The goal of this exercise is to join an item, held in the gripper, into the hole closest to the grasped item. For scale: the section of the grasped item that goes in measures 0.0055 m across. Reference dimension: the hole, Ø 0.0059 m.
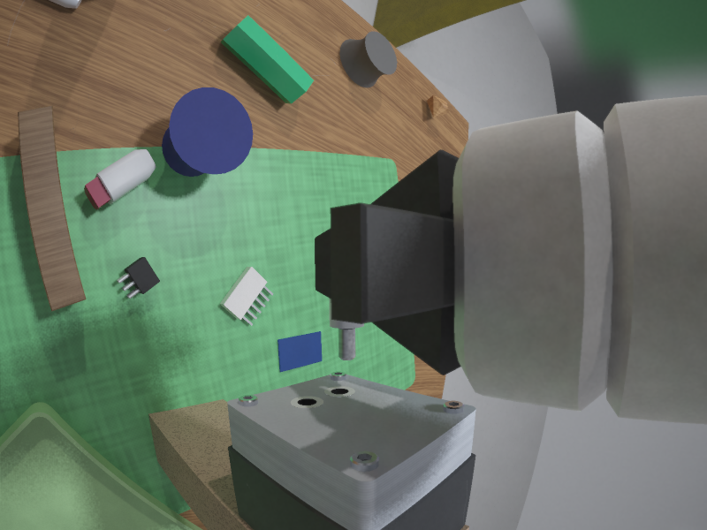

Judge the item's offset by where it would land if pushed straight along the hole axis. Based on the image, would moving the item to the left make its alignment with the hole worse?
No
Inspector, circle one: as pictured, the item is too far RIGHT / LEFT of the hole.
Right
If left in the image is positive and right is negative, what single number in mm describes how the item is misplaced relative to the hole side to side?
-2.5 mm
